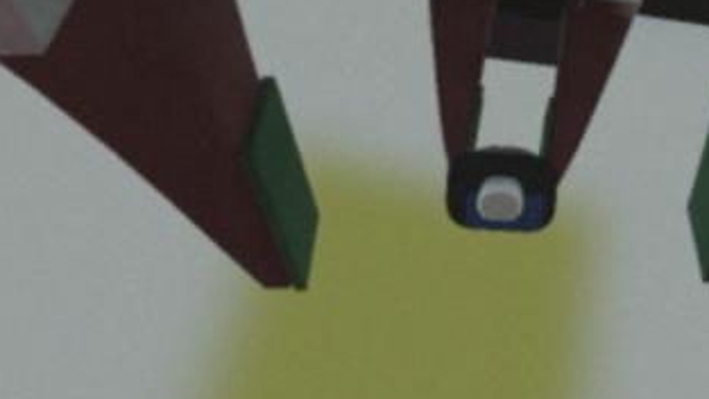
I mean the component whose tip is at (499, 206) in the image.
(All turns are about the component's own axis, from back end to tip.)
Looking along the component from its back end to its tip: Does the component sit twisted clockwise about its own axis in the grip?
yes

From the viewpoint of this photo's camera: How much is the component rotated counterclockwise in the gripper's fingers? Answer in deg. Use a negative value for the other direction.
6
